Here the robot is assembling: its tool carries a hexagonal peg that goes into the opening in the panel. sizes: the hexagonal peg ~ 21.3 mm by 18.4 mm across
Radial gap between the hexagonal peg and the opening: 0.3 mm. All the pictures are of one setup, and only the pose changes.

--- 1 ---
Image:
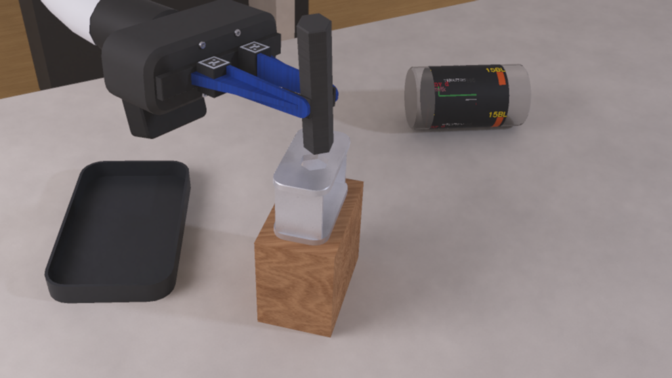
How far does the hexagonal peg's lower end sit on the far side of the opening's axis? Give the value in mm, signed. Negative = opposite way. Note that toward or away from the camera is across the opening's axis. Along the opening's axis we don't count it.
2.2
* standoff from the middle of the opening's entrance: 12.4 mm

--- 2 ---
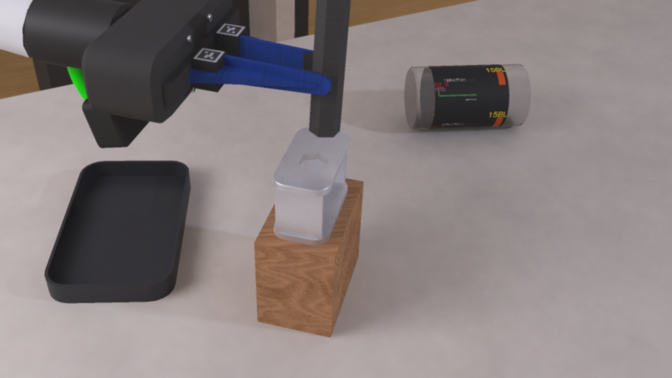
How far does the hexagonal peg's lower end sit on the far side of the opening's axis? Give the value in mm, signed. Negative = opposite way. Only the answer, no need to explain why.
-1.3
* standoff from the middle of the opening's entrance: 25.8 mm

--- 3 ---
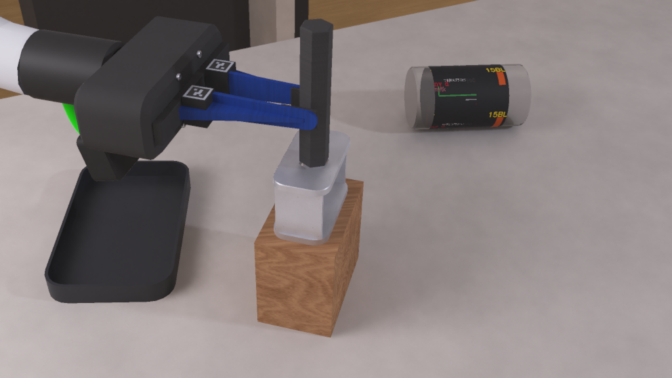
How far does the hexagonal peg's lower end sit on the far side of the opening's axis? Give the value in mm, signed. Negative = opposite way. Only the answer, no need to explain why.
0.0
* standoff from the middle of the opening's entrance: 1.4 mm
